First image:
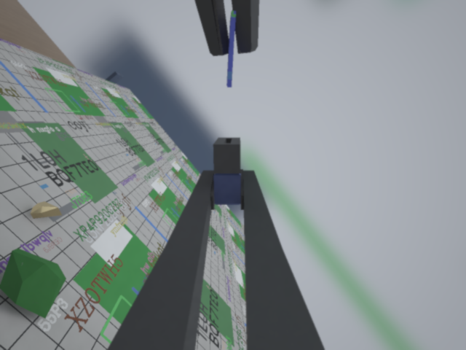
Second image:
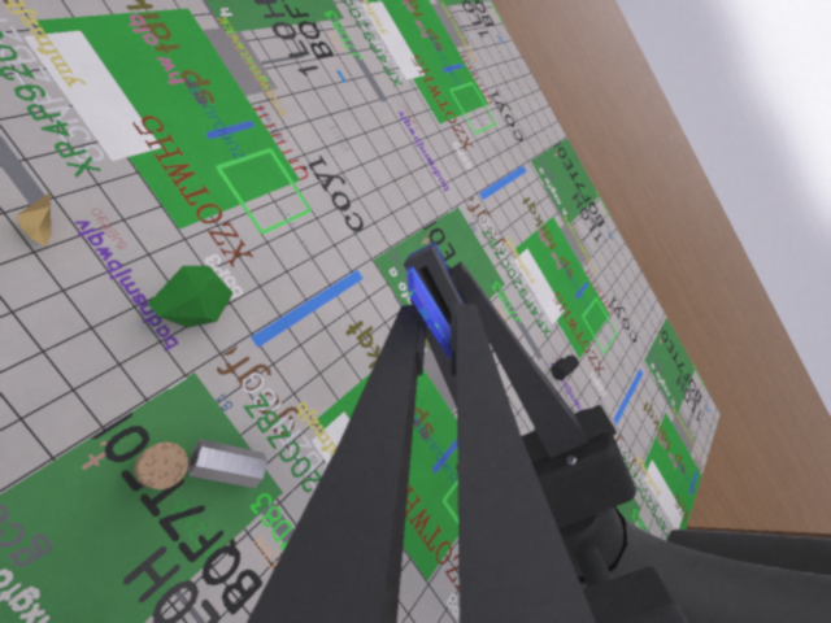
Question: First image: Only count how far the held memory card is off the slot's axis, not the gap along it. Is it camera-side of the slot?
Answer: No.
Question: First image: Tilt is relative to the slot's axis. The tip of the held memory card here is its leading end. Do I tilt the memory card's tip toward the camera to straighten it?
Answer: Yes.
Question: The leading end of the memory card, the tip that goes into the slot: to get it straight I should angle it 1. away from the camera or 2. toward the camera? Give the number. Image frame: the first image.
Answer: 2
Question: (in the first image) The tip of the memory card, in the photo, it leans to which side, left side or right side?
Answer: left
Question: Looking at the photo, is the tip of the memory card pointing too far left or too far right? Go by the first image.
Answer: It's pointing too far left.
